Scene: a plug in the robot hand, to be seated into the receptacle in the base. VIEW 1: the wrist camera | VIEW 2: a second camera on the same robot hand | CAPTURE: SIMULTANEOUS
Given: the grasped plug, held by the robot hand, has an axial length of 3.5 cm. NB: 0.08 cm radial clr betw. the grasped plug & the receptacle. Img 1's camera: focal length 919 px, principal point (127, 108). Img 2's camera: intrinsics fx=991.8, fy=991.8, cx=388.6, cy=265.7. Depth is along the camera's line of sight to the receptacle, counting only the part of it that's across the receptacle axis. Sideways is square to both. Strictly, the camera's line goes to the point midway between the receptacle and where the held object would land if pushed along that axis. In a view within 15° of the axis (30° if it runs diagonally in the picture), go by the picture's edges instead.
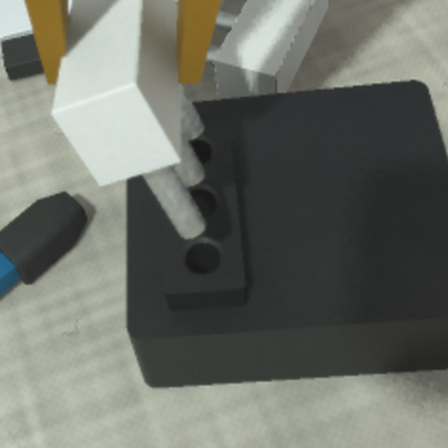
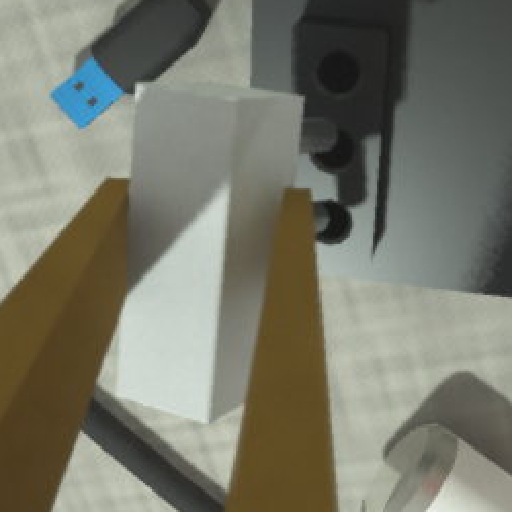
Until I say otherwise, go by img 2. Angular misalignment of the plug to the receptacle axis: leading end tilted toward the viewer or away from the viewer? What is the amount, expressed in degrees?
away, 3°

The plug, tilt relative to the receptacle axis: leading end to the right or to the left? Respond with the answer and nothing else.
right

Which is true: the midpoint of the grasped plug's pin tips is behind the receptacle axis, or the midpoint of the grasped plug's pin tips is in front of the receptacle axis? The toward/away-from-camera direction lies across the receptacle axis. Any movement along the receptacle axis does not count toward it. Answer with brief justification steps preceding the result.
Img 2: leading end at (313, 217), receptacle at (333, 150)
Img 1: leading end at (192, 176), receptacle at (198, 200)
Let g be the gap along the axis, d the offset away from img 2's camera, and s the offset to the right in img 2
s ≈ 2.1 mm
In img 2 it looks 9.7 mm out along the axis: 0.34 g + 0.94 d - 0.02 s = 9.7
In img 1 it looks 4.3 mm out along the axis: 0.56 g - 0.73 d - 0.39 s = 4.3
Solving: g = 15.4 mm, d = 4.8 mm
Answer: behind
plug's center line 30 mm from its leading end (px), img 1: (116, 46)
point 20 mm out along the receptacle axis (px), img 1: (188, 136)
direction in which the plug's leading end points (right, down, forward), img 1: [0.43, 0.71, 0.56]
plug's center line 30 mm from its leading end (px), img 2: (197, 249)
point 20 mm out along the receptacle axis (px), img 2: (308, 193)
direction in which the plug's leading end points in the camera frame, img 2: [0.38, -0.17, 0.91]
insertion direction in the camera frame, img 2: [0.12, -0.40, 0.91]
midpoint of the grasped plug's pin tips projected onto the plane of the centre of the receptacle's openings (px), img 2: (331, 182)
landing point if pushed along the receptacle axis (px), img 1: (200, 224)
